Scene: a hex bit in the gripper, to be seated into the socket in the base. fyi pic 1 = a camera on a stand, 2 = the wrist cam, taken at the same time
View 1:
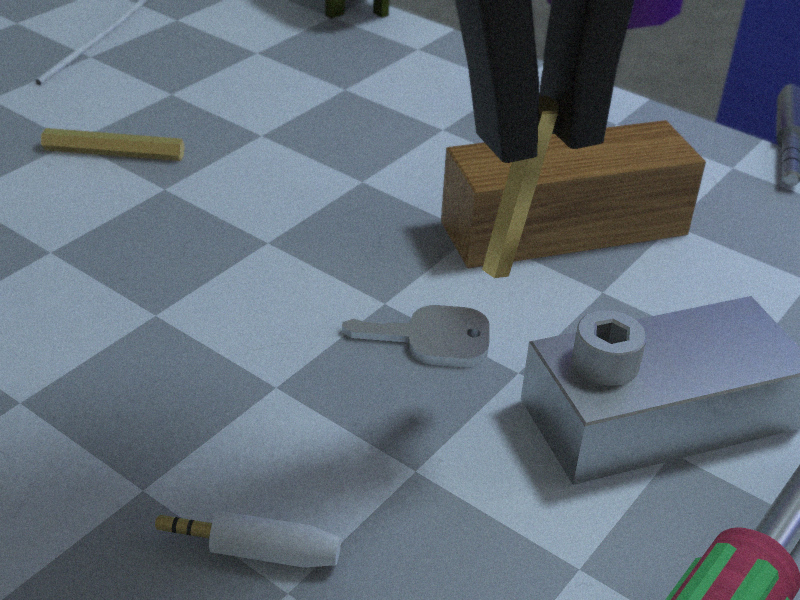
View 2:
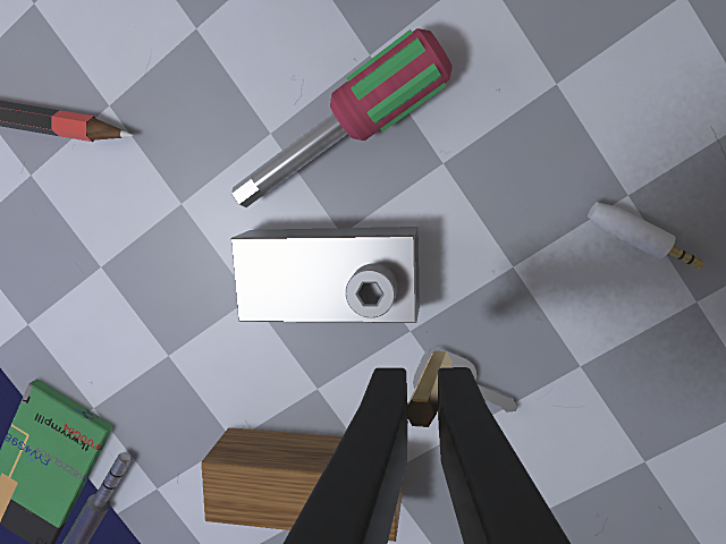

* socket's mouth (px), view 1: (612, 331)
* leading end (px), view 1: (496, 269)
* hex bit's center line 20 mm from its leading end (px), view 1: (514, 207)
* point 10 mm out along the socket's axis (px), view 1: (618, 299)
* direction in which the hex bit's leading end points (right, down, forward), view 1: [-0.15, 0.71, 0.68]
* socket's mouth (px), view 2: (369, 294)
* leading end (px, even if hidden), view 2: (440, 361)
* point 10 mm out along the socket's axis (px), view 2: (365, 302)
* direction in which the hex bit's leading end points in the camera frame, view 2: [0.23, -0.10, 0.97]
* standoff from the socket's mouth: 9.6 mm
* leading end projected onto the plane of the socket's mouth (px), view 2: (440, 350)
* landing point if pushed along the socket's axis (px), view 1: (492, 299)
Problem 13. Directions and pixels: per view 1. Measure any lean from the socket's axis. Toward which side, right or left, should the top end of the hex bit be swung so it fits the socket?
left
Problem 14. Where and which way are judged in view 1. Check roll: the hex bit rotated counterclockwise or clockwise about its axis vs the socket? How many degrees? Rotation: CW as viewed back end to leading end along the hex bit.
0 degrees
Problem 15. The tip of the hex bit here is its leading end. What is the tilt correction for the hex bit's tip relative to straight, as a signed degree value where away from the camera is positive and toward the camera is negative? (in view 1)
-4°
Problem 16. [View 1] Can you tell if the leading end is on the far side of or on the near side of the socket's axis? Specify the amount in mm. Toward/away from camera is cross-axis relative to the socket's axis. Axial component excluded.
4.8 mm to the far side
